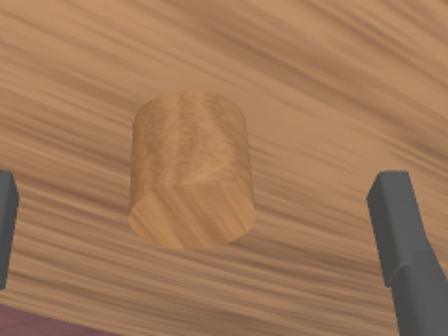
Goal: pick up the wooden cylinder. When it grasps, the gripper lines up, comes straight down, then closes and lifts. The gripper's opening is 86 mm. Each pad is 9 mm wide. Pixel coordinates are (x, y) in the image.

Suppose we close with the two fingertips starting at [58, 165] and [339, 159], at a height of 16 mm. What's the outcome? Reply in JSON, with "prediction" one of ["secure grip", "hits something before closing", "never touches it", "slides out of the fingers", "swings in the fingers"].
{"prediction": "secure grip"}
